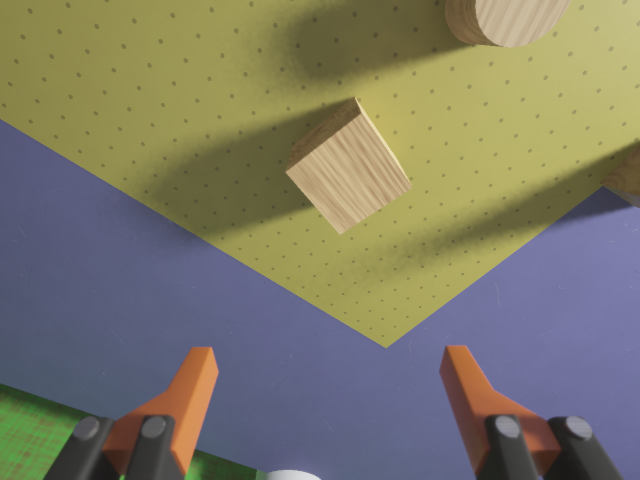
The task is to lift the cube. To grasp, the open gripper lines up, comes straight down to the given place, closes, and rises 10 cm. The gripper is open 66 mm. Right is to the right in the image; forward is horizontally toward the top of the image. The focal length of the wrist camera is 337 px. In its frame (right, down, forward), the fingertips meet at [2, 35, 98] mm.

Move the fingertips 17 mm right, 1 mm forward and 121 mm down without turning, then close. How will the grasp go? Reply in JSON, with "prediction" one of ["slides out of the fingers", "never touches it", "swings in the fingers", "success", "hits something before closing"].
{"prediction": "slides out of the fingers"}

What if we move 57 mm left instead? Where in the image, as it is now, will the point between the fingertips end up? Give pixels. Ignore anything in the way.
[134, 358]

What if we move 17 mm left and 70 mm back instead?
[282, 475]
